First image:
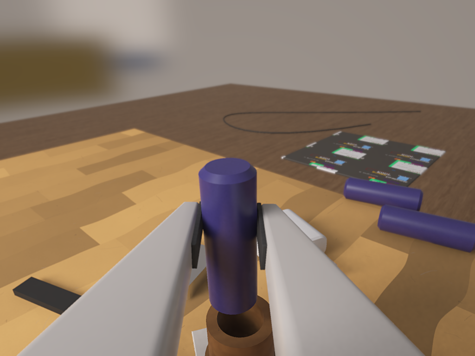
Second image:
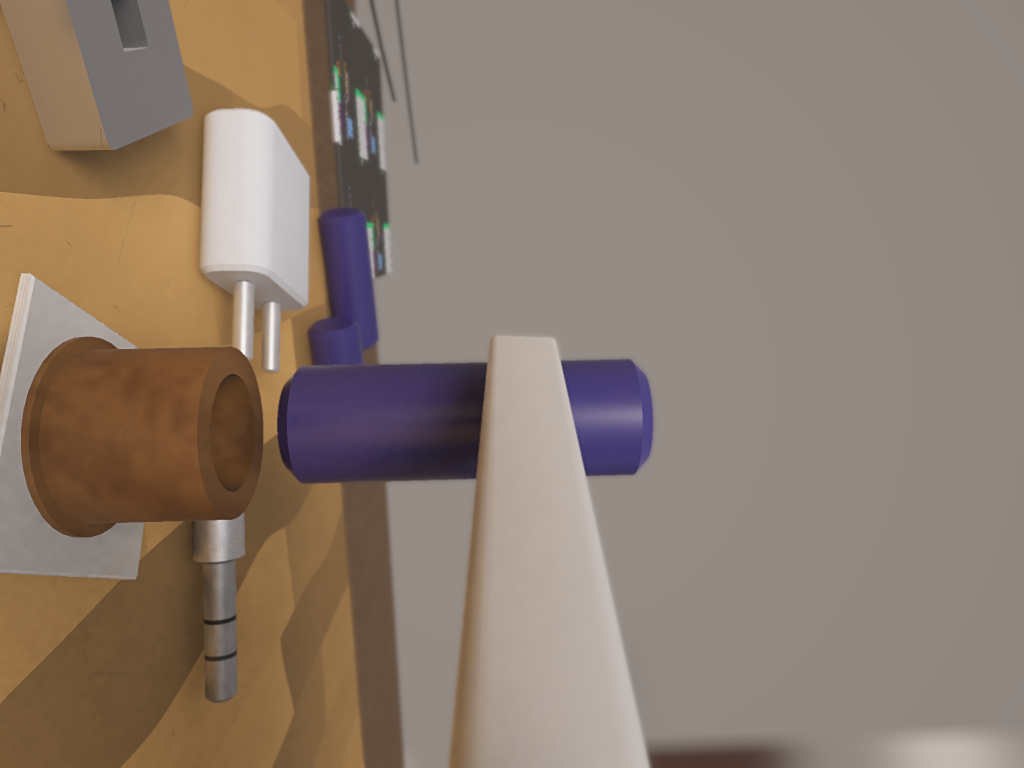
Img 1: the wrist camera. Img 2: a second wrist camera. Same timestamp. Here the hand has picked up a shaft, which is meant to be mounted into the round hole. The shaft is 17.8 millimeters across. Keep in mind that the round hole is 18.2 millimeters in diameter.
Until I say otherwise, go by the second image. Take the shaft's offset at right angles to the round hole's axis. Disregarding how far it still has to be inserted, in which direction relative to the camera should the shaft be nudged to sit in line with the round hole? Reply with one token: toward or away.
away
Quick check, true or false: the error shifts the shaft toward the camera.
True
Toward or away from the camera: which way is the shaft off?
Toward the camera
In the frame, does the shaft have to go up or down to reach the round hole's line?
It has to go down in the frame.
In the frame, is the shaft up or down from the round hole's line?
It's up from the line in the frame.
